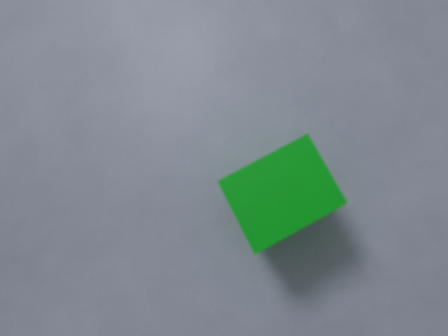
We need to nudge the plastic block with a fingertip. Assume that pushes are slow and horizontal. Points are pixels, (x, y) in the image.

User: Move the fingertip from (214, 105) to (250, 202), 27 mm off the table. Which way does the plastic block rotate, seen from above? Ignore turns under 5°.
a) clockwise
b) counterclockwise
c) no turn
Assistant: b
